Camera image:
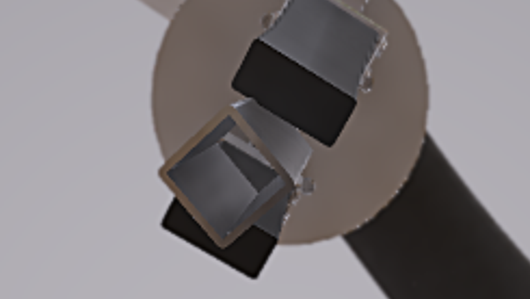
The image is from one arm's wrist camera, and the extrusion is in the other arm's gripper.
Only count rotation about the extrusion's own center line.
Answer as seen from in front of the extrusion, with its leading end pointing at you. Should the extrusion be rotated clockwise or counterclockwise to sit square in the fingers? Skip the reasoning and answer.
Counterclockwise
